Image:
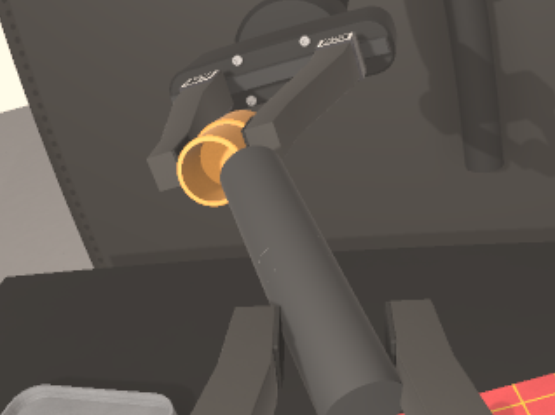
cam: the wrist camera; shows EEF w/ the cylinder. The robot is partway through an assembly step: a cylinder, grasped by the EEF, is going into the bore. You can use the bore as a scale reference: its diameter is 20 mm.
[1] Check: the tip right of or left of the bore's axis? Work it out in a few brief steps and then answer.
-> Tip at [251, 173], bore at [210, 171]
Gap along the axis ≈ 5.8 mm
Pushed straight in, it lands at [256, 168]
Its miss has a component of 45.4 px right
Scale that way ≈ 3.05 px/mm
Offset = 45.4 / 3.05 = 14.9 mm
So: right

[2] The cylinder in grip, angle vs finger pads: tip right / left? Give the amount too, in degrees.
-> left, 19°

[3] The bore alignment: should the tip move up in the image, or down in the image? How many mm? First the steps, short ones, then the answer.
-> Tip at [251, 173], bore at [210, 171]
Gap along the axis ≈ 5.8 mm
Pushed straight in, it lands at [256, 168]
Its miss has a component of 2.5 px up in the image
Scale that way ≈ 3.08 px/mm
Offset = 2.5 / 3.08 = 0.8 mm
So: down, 0.8 mm

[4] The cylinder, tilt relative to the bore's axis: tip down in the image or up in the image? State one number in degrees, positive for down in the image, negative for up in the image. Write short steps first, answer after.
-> Tip at [251, 173]
50 mm back along its center line: [303, 283]
If it were straight, that would be at [198, 227]
The difference has a component of 68.9 px down in the image
At about 3.85 px/mm, that's 68.9 / 3.85 = 17.9 mm
Its back end leans asin(17.9 / 50) = 21° that way, so its tip points up in the image
So: -21

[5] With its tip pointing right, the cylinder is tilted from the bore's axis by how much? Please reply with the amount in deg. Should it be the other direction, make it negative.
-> -27

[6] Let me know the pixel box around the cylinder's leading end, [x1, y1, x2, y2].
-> [219, 145, 282, 199]

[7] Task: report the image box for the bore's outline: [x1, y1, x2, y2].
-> [181, 141, 241, 201]

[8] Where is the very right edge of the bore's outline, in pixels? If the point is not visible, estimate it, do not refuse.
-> [241, 171]

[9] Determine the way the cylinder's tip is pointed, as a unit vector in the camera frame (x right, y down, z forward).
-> [-0.39, -0.71, 0.59]

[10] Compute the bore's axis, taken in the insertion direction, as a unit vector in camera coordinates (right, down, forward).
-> [0.08, -0.46, 0.88]

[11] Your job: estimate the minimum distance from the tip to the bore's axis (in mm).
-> 14.9 mm
